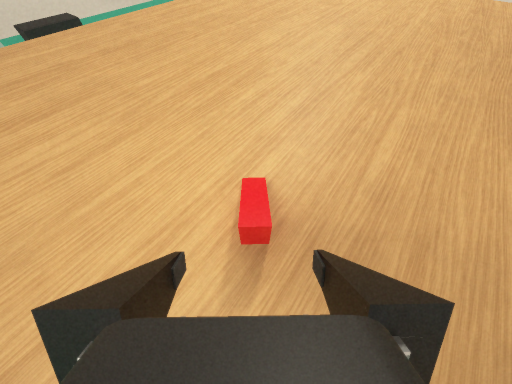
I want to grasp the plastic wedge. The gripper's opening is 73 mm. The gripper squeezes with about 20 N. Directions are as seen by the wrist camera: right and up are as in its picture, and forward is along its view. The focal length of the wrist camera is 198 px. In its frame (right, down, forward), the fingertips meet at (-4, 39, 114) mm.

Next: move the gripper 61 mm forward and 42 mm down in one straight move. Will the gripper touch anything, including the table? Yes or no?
Yes
